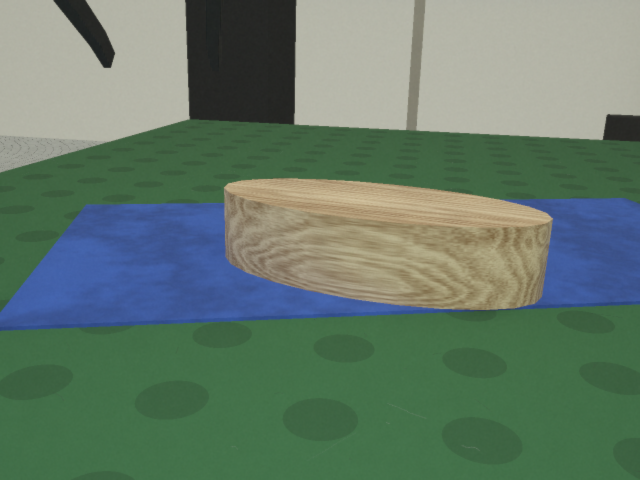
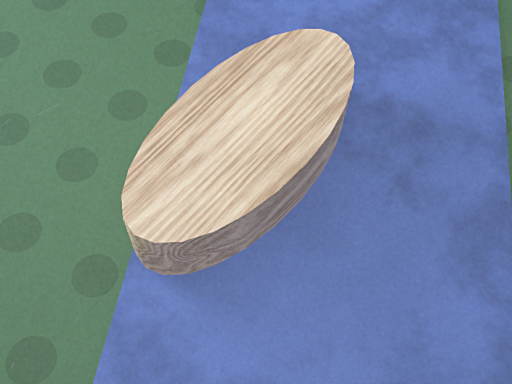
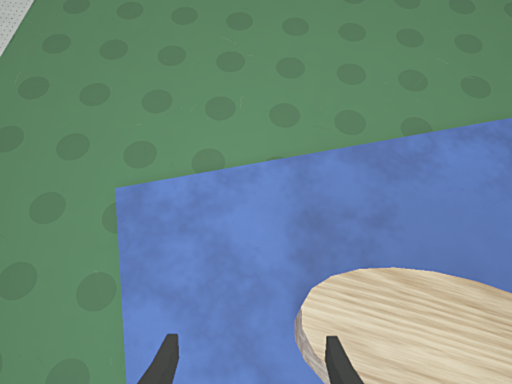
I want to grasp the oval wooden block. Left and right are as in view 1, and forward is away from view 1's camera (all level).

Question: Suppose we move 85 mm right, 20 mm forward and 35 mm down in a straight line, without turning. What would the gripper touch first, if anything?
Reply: Nothing
